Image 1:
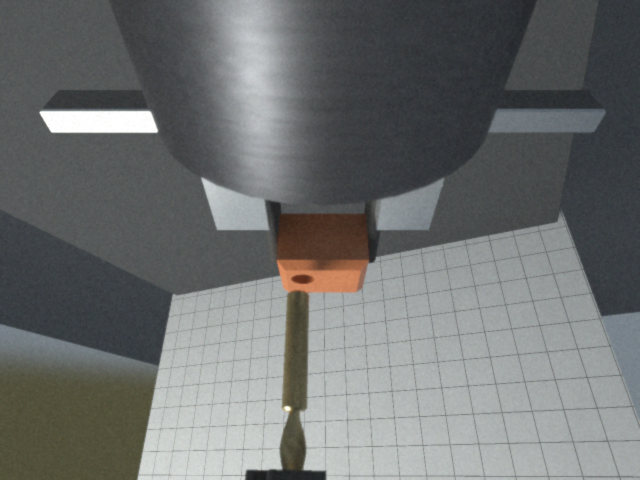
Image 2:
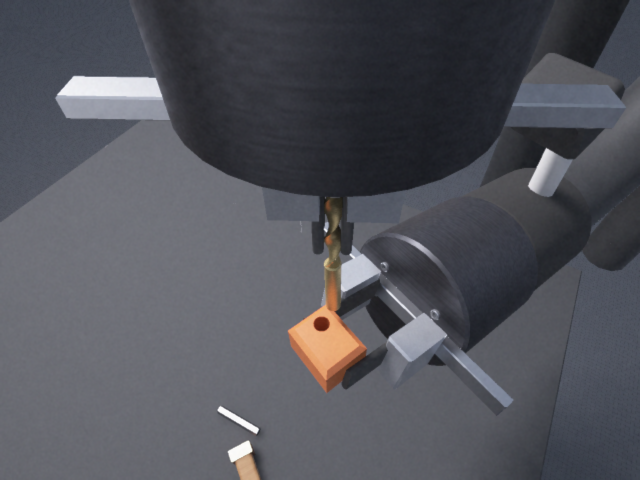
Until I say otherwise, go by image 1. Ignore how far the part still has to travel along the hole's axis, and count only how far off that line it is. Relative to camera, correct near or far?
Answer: Far
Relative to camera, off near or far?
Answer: Near
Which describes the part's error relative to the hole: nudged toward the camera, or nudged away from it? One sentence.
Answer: It's nudged toward the camera.
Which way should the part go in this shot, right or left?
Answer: It should go right.
